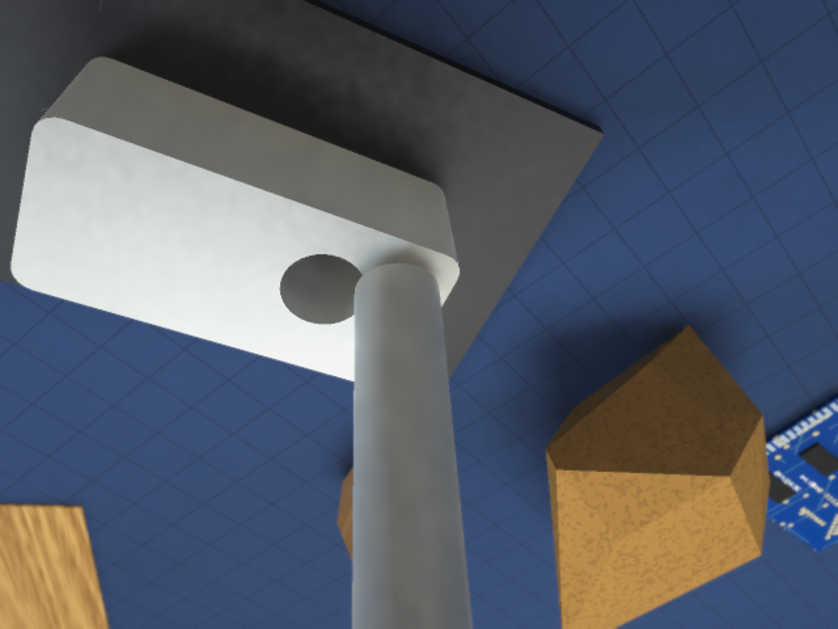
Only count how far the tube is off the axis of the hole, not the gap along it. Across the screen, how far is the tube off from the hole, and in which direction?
11.5 mm to the right

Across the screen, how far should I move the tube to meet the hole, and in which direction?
11.5 mm to the left

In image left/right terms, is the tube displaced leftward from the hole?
No

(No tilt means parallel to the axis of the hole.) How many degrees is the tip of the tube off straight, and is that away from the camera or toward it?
11.4°, toward the camera
